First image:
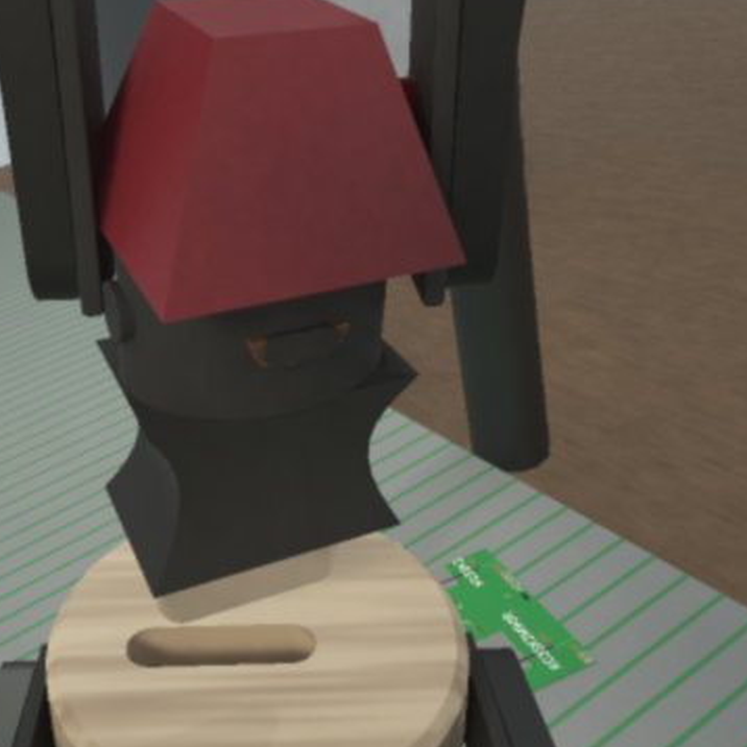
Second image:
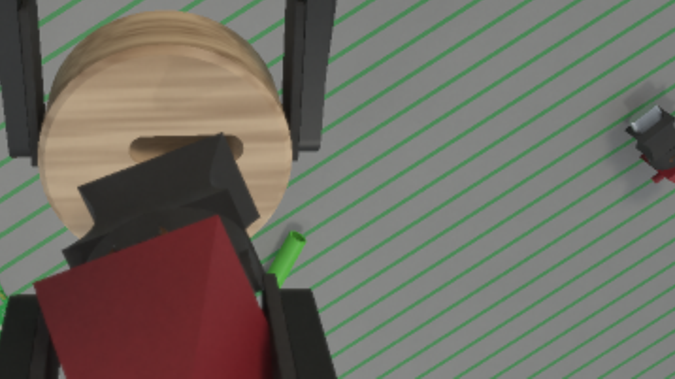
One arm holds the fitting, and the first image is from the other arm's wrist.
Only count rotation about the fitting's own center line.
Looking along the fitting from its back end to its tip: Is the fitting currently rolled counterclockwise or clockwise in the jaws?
Counterclockwise
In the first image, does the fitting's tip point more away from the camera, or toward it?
Away
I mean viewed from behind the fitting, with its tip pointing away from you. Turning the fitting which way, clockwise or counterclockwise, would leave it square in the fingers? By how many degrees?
Clockwise, 22 deg
